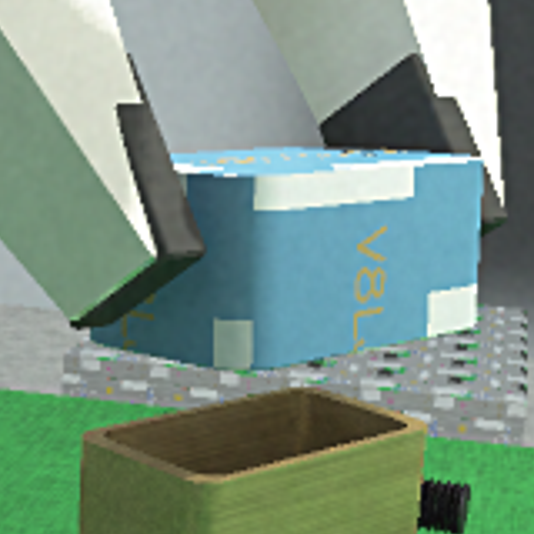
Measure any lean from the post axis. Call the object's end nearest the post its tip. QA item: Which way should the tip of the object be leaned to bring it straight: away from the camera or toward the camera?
The tip should be leaned 3° away from the camera.
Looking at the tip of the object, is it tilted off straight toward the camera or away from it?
Toward
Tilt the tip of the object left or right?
Left
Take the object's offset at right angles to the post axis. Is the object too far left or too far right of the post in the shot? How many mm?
Right, 2.7 mm
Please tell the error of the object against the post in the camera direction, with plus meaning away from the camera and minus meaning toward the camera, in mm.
+3.0 mm
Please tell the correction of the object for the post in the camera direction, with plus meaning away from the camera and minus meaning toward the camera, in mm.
-3.0 mm
